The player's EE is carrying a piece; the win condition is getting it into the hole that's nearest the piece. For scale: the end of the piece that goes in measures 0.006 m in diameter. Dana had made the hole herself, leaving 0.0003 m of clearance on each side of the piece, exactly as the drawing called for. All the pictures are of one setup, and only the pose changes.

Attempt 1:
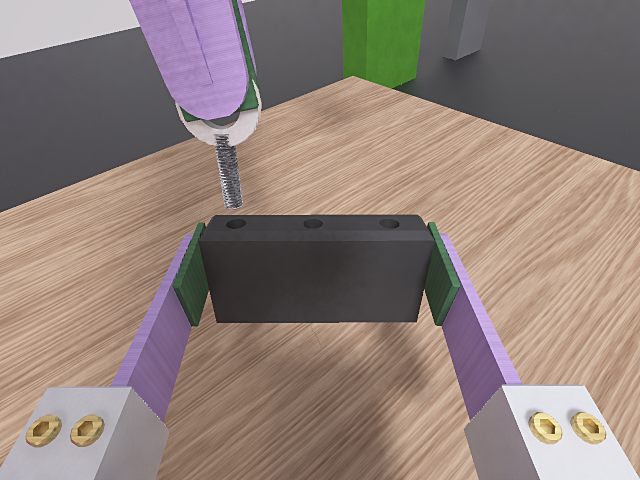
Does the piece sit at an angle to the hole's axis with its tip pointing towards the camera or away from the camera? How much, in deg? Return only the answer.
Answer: 0°

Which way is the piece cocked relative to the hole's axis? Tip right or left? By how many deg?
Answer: 0°

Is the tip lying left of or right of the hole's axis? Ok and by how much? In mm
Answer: 0 mm

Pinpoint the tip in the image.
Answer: (234, 205)

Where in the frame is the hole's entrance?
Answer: (236, 223)

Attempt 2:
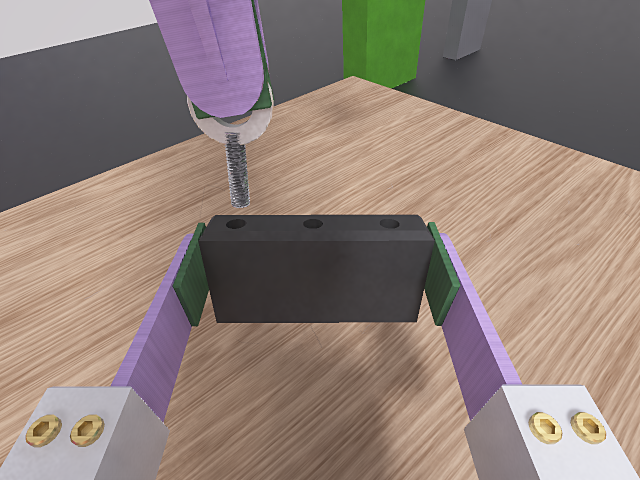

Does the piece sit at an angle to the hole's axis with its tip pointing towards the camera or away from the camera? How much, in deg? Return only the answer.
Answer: away, 1°

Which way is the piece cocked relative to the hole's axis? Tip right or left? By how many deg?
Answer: left, 2°

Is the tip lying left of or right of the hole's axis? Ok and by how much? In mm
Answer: right, 2 mm

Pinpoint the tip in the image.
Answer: (240, 204)

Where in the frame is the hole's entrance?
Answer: (236, 223)

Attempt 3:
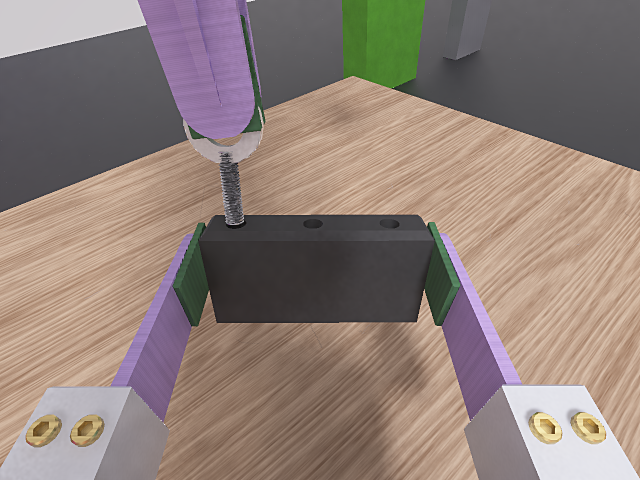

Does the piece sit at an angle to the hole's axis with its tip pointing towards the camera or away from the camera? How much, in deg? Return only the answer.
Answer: towards, 8°

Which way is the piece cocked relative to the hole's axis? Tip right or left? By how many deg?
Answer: left, 2°

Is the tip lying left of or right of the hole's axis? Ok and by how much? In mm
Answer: 0 mm

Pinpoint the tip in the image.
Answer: (235, 222)

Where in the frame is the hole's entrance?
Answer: (236, 223)

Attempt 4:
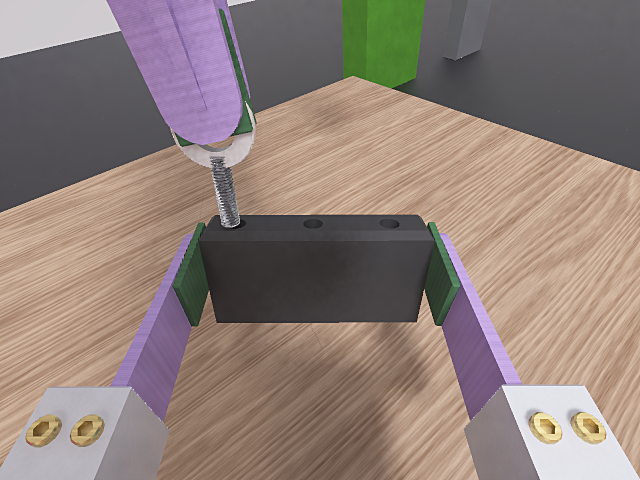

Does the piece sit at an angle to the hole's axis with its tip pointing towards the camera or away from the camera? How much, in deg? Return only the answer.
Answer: away, 2°

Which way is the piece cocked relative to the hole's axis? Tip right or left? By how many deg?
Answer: right, 1°

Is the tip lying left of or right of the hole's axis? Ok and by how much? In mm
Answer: left, 2 mm

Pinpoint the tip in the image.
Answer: (231, 223)

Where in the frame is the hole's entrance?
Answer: (236, 223)

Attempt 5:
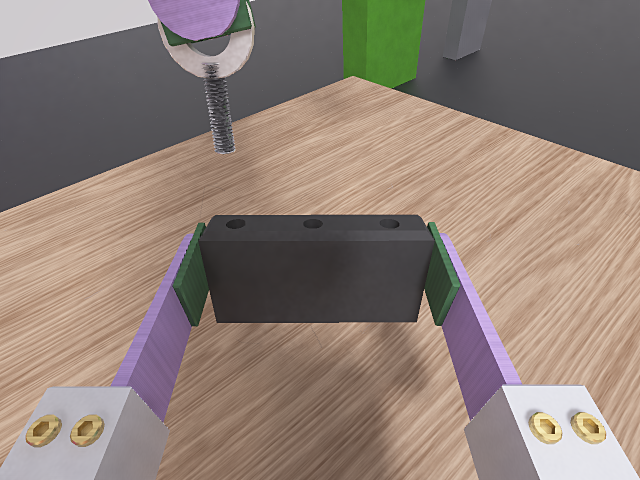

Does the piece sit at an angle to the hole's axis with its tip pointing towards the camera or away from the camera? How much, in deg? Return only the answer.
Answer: 0°

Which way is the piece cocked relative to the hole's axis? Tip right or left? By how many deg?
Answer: 0°

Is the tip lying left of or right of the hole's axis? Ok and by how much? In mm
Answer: 0 mm

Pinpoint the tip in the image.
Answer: (225, 151)

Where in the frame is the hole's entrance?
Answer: (236, 223)
